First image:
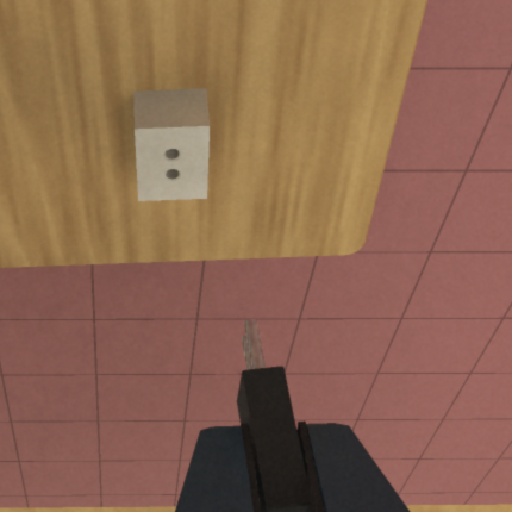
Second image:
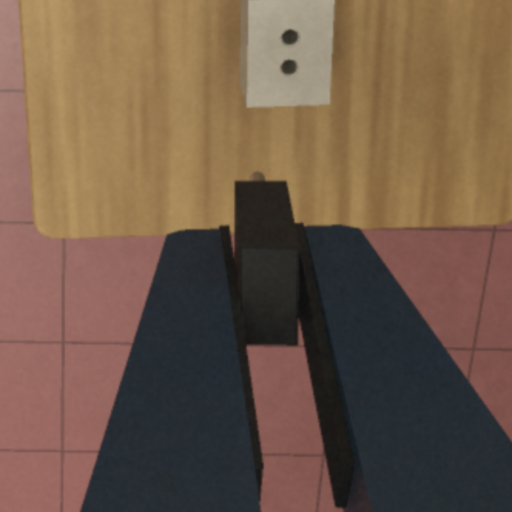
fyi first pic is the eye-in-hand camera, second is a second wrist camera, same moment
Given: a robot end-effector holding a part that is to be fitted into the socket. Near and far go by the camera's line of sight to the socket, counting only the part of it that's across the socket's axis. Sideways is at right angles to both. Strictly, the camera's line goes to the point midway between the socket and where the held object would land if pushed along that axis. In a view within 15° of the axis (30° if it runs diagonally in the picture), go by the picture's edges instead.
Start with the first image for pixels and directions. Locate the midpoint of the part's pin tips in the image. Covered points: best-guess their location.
(248, 329)

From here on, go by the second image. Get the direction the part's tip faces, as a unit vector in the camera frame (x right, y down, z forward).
[0.10, -0.27, 0.96]

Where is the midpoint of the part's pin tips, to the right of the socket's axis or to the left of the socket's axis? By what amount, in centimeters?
left, 1.10 cm

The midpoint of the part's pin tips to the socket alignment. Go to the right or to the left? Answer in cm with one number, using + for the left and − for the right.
-1.10

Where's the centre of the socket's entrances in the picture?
(289, 52)

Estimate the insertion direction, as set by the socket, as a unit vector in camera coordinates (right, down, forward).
[0.01, -0.40, 0.92]

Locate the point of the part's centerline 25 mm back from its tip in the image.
(266, 279)

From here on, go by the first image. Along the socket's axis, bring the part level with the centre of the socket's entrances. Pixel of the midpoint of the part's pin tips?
(229, 147)

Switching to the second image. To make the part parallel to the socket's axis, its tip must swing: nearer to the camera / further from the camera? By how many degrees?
nearer, 9.3°

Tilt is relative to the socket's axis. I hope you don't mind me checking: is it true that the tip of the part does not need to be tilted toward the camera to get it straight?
No

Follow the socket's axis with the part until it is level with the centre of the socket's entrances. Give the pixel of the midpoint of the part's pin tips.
(224, 78)

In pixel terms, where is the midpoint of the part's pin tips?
(257, 197)

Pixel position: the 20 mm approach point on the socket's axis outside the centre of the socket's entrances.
(311, 103)

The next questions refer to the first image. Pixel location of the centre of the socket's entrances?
(172, 165)

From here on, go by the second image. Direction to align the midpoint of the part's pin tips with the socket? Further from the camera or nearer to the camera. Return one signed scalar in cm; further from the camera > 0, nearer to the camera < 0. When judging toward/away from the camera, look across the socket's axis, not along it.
-0.05

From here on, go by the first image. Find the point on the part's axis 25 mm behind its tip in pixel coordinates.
(278, 486)
